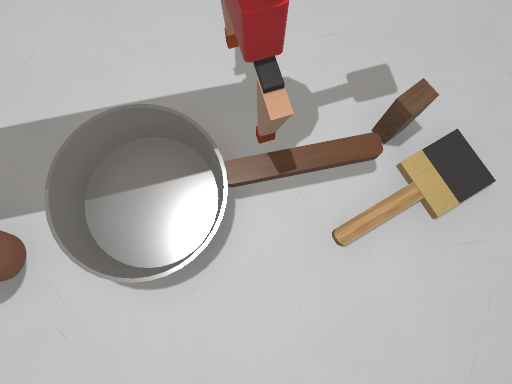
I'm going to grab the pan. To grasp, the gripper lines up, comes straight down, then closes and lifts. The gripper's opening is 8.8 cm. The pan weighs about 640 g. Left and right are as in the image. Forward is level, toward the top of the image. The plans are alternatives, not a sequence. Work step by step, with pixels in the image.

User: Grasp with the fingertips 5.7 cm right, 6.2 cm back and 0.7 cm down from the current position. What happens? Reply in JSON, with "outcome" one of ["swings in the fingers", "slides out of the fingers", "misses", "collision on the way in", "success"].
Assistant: Open fingertips: (297, 112) and (329, 202)
Their height above the table: 4.8 cm
Way in: clear.
The fingers overlap it by 0.4 cm from their tips.
Width at the pads: 2.2 cm
Once gripped, the pads press on it about 5° from head-on.
Weight: about 640 g
Center of mass: (156, 195), 14.9 cm horizontally from the middle of where it's gripped
That's more twist than the pads can resist.
Answer: {"outcome": "swings in the fingers"}

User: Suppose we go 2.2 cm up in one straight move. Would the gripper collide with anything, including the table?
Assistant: Path of the gripper's tip: (249, 88) to (249, 76)
Height above the table: 5.5 cm to 7.7 cm
Nothing is in the way.
Answer: No.

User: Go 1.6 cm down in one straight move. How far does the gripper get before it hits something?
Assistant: Path of the gripper's tip: (249, 88) to (250, 96)
Height above the table: 5.5 cm to 3.9 cm
Nothing is in the way.
Answer: All the way
